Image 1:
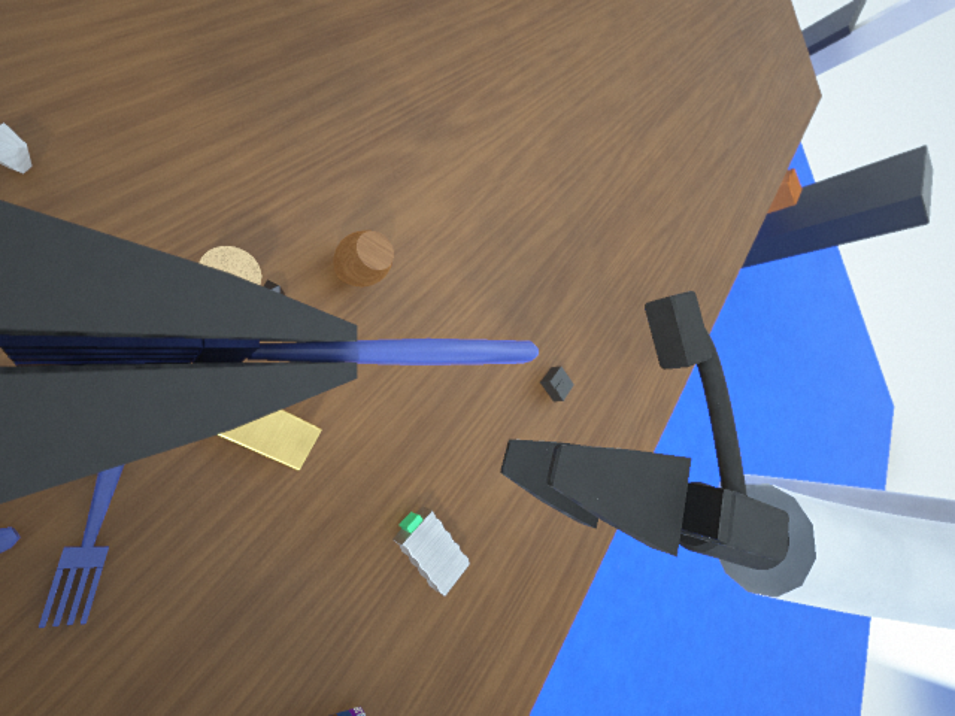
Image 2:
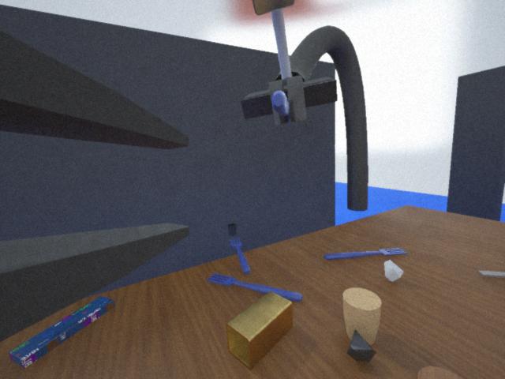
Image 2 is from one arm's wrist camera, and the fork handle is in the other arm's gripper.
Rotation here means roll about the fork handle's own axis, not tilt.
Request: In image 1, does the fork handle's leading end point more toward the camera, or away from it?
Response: away
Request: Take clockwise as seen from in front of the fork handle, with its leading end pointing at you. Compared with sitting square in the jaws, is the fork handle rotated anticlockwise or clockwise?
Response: clockwise
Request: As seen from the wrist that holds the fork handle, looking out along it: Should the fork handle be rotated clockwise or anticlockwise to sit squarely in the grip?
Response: clockwise
